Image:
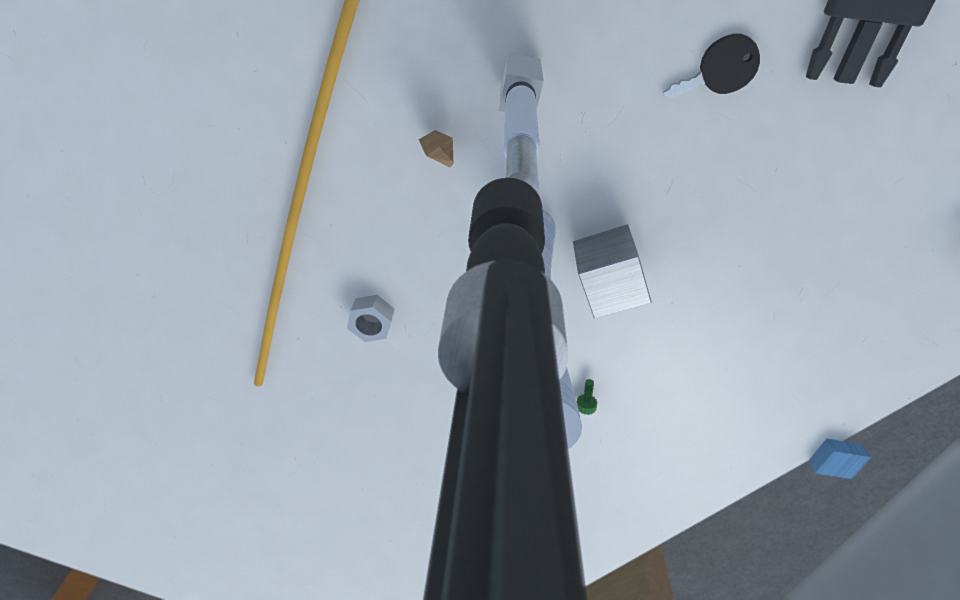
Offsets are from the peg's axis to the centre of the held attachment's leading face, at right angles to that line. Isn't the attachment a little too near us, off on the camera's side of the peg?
Yes
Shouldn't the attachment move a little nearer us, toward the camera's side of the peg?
No
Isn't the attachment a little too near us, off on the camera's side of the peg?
Yes
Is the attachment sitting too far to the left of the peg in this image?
Yes
